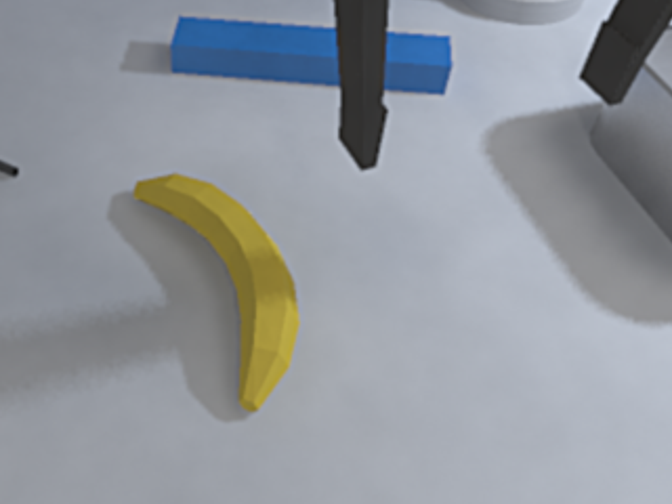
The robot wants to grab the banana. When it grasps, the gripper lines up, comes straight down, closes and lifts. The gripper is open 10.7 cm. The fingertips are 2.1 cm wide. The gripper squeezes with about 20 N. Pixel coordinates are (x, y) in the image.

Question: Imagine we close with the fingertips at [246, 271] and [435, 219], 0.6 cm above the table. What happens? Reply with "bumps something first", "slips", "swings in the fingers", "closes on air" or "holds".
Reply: bumps something first
